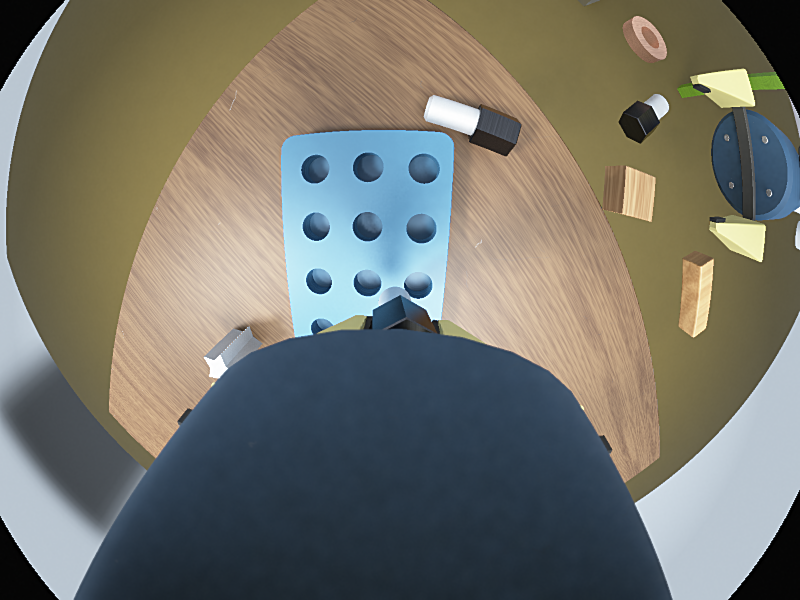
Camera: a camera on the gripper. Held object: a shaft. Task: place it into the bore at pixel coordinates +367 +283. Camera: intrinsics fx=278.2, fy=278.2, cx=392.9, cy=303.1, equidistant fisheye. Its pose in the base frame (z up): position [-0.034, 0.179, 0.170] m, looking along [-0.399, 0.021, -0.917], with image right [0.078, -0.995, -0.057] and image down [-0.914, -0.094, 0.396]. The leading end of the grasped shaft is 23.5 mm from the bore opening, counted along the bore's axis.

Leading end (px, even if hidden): (394, 300)
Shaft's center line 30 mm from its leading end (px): (399, 325)
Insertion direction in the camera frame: [0.06, -0.40, 0.92]
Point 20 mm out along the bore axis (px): (361, 295)
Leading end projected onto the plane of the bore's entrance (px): (396, 285)
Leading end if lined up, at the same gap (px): (360, 298)

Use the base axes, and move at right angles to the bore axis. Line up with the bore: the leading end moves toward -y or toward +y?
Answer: +y

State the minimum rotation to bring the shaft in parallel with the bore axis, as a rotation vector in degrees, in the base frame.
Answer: [-7, -3, 0]

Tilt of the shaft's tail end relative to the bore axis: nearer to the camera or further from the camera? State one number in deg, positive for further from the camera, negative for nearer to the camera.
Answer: -5

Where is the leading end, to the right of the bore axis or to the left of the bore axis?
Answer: Right

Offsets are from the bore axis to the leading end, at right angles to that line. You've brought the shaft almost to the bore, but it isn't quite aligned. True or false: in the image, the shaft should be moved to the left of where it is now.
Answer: True
